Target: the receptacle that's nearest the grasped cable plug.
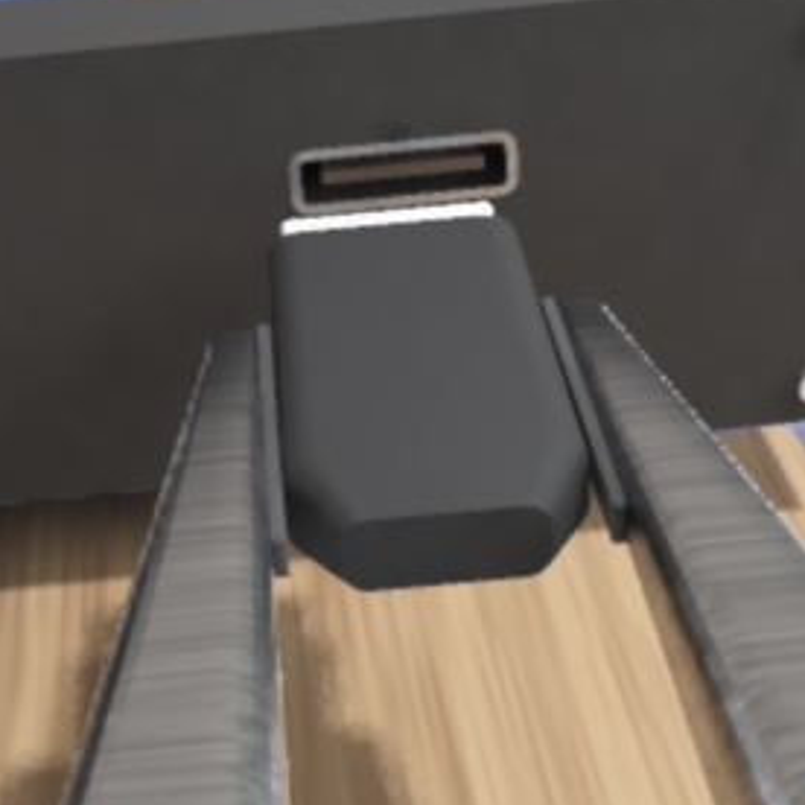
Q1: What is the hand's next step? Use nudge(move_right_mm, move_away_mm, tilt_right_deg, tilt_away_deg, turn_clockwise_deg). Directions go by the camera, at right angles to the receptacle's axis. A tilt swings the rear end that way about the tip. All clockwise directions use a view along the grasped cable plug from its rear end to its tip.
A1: nudge(3.1, -2.2, 1, 0, 0)
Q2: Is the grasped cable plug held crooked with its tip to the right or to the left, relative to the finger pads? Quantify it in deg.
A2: right, 1°
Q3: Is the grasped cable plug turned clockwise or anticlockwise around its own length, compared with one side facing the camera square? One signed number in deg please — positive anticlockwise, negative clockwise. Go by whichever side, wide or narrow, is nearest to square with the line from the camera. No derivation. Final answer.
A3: -6
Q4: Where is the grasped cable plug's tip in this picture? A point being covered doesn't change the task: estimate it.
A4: (386, 232)
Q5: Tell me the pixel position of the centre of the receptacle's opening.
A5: (404, 173)
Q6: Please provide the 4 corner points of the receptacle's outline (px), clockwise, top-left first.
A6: (298, 161), (506, 140), (508, 185), (303, 206)
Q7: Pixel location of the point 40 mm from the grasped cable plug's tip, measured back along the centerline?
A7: (435, 489)
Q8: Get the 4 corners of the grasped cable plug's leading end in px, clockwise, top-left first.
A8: (280, 220), (490, 201), (492, 243), (284, 263)
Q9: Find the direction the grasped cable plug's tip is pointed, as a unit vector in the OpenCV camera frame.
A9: [-0.03, -0.39, 0.92]
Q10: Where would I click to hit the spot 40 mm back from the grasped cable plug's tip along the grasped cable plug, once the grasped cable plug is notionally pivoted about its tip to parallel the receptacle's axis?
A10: (440, 488)
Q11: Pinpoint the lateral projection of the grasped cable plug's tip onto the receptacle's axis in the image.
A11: (412, 207)
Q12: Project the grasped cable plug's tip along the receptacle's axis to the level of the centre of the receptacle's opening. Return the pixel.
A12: (379, 197)
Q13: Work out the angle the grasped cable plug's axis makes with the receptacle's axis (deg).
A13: 1°
